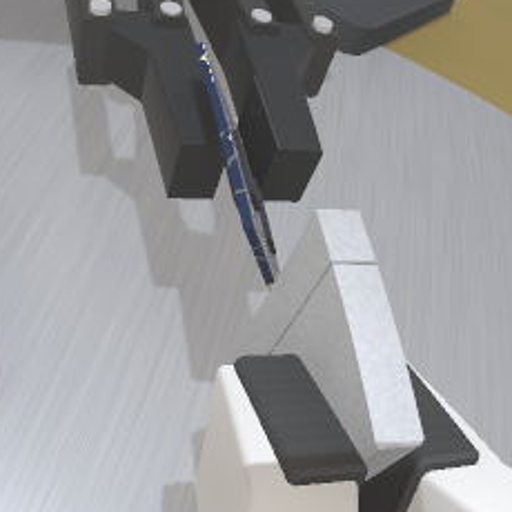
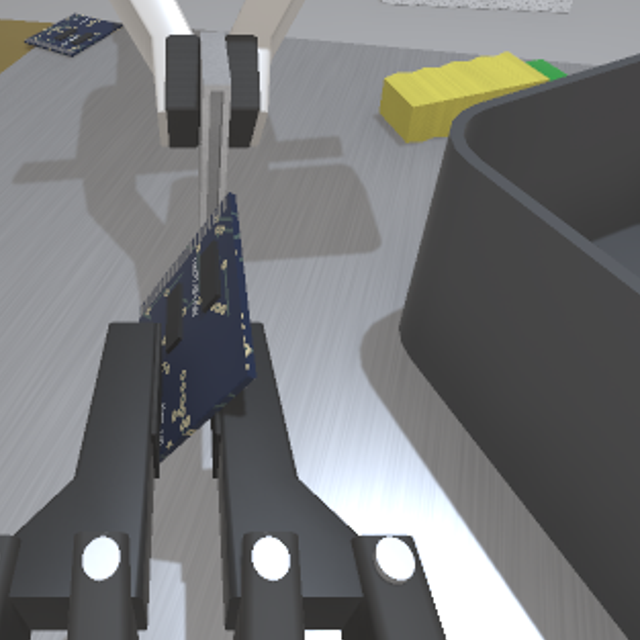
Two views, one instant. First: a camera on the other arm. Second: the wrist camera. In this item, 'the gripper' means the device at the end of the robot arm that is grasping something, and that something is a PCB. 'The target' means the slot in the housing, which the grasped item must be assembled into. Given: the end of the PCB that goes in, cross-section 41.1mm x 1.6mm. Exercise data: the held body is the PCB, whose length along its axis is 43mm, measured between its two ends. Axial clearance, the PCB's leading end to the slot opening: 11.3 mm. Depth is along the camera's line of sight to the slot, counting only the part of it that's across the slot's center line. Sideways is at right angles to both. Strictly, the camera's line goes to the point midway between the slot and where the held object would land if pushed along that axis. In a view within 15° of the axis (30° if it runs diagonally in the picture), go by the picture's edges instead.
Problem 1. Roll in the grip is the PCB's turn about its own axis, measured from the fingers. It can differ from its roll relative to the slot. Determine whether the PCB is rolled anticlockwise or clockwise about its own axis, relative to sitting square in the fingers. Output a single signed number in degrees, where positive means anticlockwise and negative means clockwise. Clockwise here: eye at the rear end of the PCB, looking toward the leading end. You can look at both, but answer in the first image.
-29
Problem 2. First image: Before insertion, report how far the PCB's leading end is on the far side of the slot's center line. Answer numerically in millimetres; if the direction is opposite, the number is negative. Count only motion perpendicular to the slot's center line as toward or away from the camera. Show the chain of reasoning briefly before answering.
The first image: leading end at (274, 293), slot at (276, 310)
The second image: leading end at (183, 254), slot at (213, 175)
Let g be the gap along the axis, d the offset away from the first image's camera, and s the offset to the right in the first image
s ≈ 0.2 mm
In the first image it looks 2.8 mm out along the axis: 0.89 g - 0.46 d = 2.8
In the second image it looks 17.5 mm out along the axis: 0.6 g + 0.69 d - 0.4 s = 17.5
Solving: g = 11.3 mm, d = 15.7 mm
So: 15.7
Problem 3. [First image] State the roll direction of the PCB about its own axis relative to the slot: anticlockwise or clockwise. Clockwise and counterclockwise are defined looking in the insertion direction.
Clockwise
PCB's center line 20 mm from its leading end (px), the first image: (251, 200)
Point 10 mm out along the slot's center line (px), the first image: (263, 251)
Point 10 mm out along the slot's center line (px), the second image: (215, 203)
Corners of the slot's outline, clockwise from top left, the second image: (210, 90), (224, 90), (216, 242), (205, 242)
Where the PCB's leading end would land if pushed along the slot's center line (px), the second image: (184, 221)
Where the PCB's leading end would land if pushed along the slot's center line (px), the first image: (286, 354)
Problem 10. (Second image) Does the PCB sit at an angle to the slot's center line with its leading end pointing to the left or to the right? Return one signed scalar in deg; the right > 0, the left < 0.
0
